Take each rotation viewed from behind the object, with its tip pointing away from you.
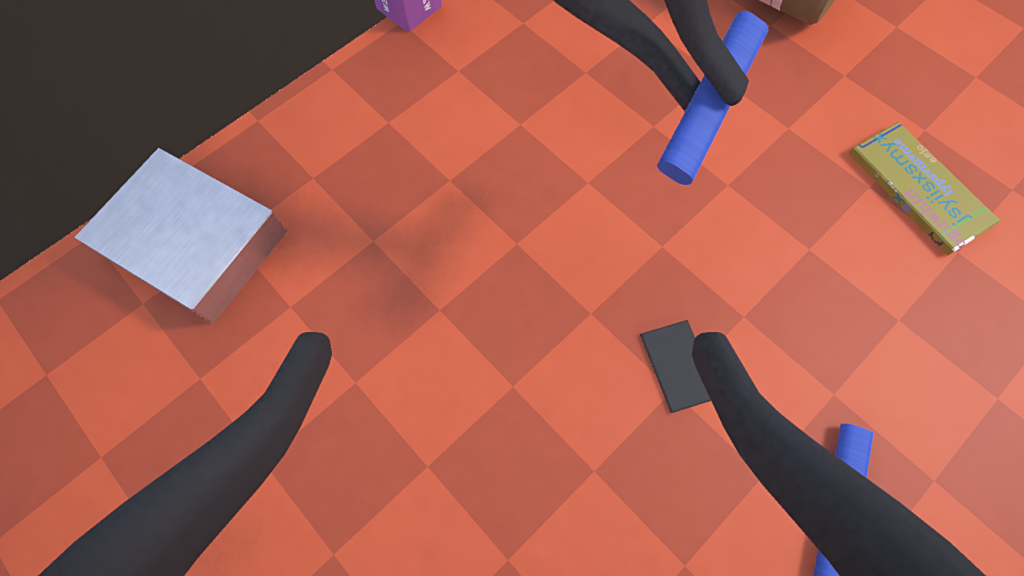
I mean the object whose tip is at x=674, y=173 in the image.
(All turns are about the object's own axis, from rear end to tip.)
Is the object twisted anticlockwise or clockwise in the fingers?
Clockwise
